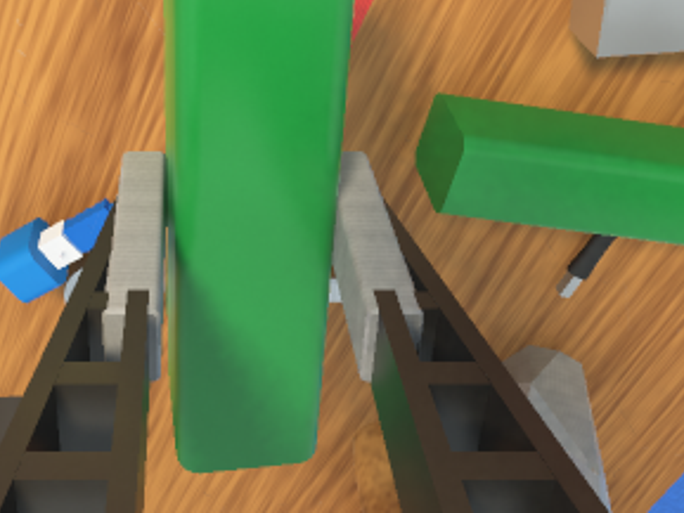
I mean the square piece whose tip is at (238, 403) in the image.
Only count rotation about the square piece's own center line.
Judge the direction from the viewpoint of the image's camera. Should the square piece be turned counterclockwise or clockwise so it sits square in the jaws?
Clockwise

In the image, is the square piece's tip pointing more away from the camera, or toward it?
Away

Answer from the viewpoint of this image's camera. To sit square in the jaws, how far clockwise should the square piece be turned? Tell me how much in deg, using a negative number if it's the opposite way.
+6

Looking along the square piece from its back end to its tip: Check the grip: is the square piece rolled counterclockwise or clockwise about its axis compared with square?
Counterclockwise

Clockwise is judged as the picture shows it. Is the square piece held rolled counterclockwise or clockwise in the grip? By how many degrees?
Counterclockwise, 6°
